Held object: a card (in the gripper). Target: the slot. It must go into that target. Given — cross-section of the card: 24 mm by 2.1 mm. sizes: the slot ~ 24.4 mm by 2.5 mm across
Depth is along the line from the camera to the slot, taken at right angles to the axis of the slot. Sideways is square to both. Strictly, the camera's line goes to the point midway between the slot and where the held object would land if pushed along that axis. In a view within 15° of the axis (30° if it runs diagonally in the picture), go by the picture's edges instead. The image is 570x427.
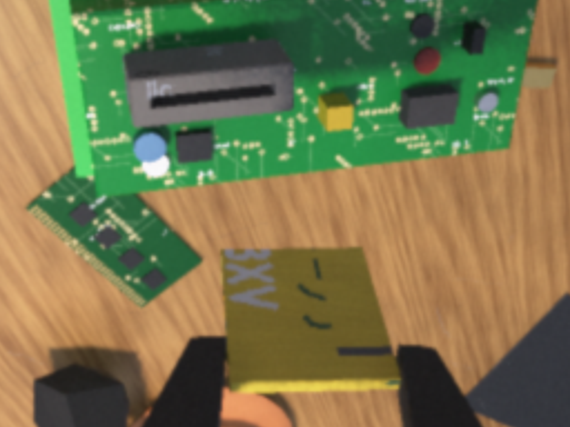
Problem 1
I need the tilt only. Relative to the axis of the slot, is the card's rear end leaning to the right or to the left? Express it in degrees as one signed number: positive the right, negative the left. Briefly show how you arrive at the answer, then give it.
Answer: Leading end at (291, 252)
30 mm back along its center line: (313, 376)
If it were straight, that would be at (343, 367)
The difference has a component of 30.6 px to the left
At about 7.1 px/mm, that's 30.6 / 7.1 = 4.3 mm
Its rear end leans asin(4.3 / 30) = 8° that way, so its leading end points to the right
=> -8
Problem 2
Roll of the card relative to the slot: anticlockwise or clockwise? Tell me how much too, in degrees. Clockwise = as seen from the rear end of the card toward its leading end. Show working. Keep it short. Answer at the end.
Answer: Across its leading end, its midline runs from (220, 253) to (361, 251)
Matched to the slot, that would run from (220, 256) to (361, 249)
So it's rolled about 2° clockwise
=> 2° clockwise
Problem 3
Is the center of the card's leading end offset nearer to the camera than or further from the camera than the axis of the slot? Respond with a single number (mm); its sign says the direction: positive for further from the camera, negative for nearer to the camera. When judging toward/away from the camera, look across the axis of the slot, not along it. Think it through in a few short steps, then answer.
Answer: Leading end at (291, 252), slot at (213, 96)
Gap along the axis ≈ 34.8 mm
Pushed straight in, it lands at (249, 160)
Its miss has a component of 72.9 px further from the camera
Scale that way ≈ 4.61 px/mm
Offset = 72.9 / 4.61 = 15.8 mm
=> 15.8
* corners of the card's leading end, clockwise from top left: (220, 248), (362, 246), (360, 256), (220, 258)
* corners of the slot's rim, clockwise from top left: (149, 96), (276, 83), (275, 95), (150, 108)
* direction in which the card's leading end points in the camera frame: [-0.04, -0.64, 0.77]
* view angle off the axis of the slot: 25°
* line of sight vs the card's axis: 36°
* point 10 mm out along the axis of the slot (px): (223, 117)
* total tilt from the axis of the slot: 8°
